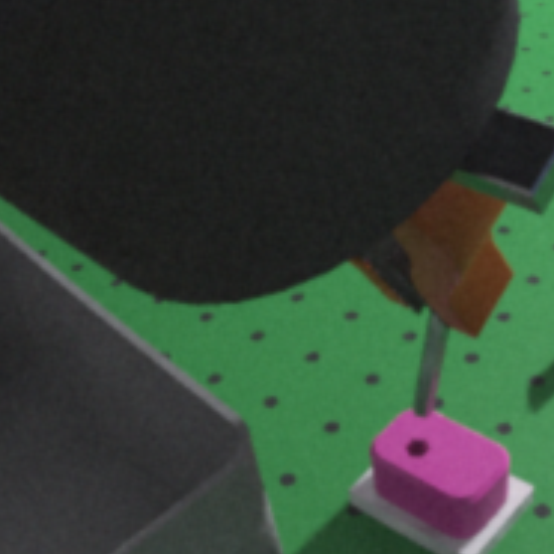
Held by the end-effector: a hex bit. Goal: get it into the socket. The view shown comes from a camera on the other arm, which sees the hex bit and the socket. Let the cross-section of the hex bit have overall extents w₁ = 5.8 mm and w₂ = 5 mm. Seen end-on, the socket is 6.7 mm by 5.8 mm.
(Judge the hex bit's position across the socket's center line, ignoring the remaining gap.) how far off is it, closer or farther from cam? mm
farther, 2.2 mm
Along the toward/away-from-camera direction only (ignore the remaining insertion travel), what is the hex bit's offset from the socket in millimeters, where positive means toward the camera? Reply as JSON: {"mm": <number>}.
{"mm": -2.2}
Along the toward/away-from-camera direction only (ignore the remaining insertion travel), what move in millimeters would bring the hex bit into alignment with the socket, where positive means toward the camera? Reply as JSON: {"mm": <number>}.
{"mm": 2.2}
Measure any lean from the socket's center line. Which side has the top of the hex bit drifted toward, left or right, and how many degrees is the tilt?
Right, 10°
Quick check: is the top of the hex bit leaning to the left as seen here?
No.
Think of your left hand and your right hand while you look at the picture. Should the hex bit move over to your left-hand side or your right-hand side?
It should move over to the left-hand side.
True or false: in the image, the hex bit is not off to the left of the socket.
True
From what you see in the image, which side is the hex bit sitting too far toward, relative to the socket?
The right
